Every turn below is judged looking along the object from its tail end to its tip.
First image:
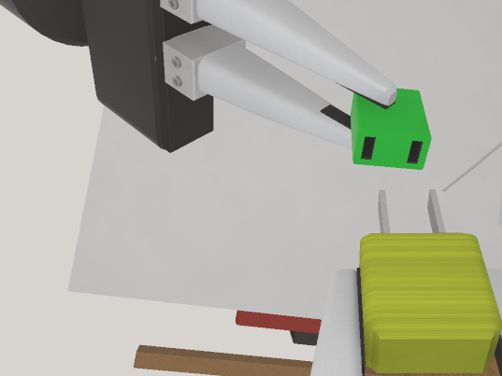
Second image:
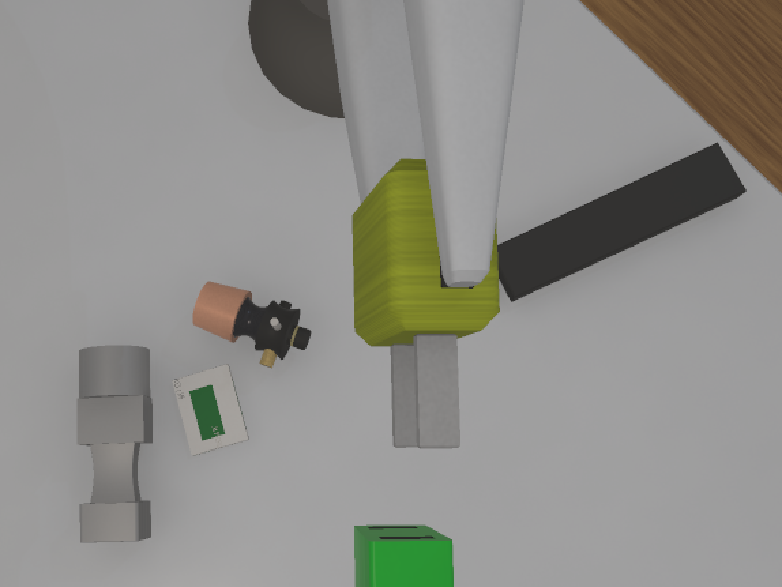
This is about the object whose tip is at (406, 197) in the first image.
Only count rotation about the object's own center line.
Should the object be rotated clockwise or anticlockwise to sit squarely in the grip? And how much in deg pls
0.0 deg
